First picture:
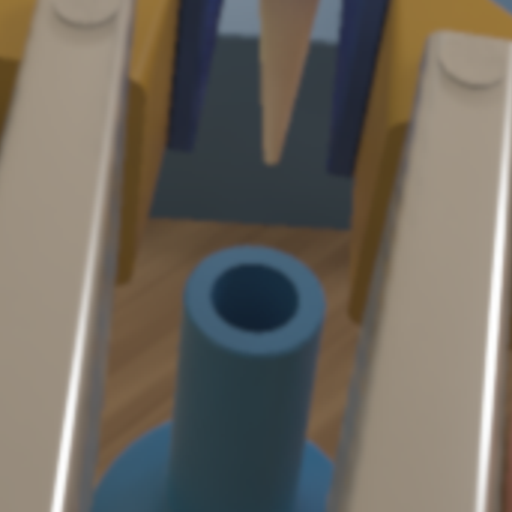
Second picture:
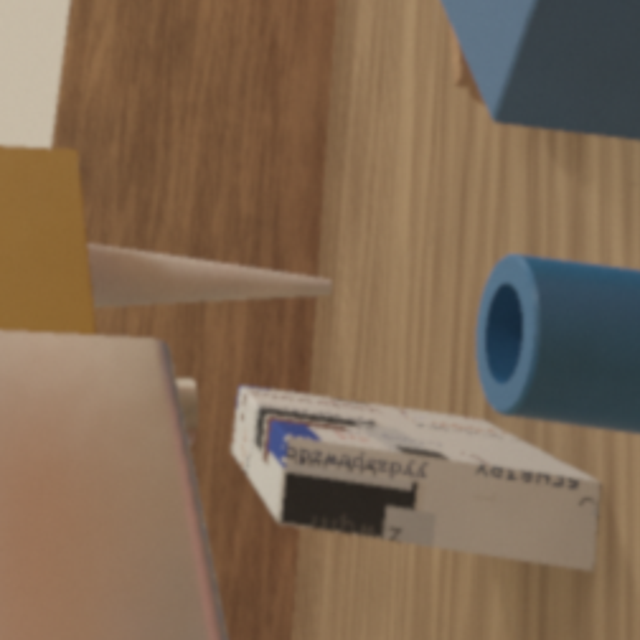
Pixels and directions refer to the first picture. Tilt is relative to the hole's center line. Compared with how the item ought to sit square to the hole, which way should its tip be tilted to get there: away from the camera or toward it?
Toward it
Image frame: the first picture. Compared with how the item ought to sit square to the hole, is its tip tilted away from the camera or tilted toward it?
Away from the camera
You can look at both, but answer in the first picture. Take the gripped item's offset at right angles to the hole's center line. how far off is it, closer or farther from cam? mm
farther, 3.4 mm
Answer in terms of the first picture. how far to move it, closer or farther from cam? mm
closer, 3.4 mm
